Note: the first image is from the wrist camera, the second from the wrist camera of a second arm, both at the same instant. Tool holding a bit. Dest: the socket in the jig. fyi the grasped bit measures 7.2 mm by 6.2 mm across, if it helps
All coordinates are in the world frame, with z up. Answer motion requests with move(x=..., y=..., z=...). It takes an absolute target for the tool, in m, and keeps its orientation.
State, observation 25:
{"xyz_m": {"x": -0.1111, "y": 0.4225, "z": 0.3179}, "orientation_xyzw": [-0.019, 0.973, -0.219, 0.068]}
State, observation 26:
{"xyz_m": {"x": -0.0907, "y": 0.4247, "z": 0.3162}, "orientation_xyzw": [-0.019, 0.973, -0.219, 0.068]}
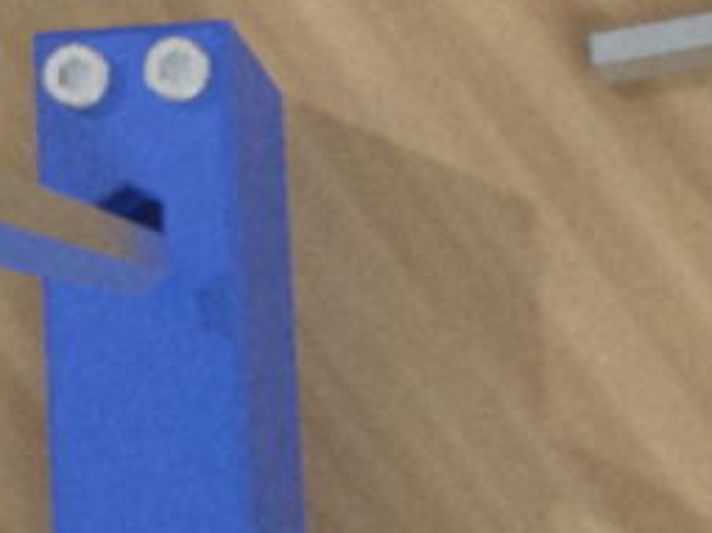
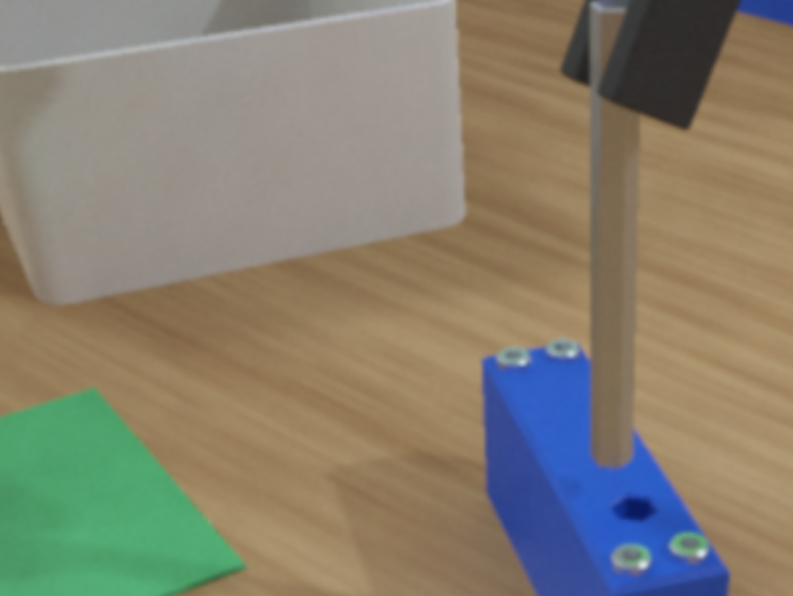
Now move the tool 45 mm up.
move(x=-0.0907, y=0.4247, z=0.3612)

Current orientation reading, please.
[-0.019, 0.973, -0.219, 0.068]

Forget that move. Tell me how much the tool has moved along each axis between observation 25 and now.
{"x": 0.0204, "y": 0.0022, "z": -0.0017}

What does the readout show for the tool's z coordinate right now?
0.3162
